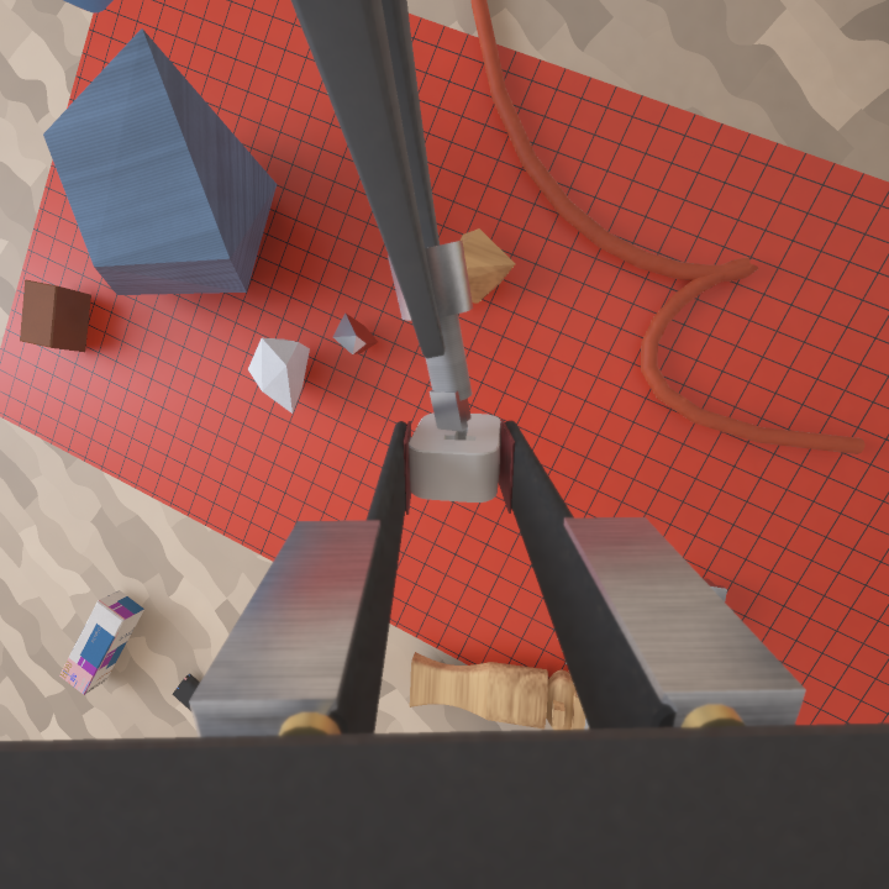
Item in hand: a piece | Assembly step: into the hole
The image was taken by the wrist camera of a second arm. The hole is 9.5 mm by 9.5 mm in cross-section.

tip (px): (458, 424)
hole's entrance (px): (461, 433)
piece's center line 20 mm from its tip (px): (445, 359)
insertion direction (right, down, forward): [0.02, 0.91, 0.42]
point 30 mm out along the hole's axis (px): (460, 335)
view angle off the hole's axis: 66°
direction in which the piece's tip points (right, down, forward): [0.19, 0.89, 0.41]
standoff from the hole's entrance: 3.6 mm
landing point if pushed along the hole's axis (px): (458, 435)
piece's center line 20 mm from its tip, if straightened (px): (458, 358)

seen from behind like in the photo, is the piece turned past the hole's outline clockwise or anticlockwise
clockwise

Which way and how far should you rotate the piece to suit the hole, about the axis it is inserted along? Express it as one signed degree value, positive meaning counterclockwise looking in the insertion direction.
+27°

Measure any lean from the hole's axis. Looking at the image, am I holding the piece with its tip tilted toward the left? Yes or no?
No

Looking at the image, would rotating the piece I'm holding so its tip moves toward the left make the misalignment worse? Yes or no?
No

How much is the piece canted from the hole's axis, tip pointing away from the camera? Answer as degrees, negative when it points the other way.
0
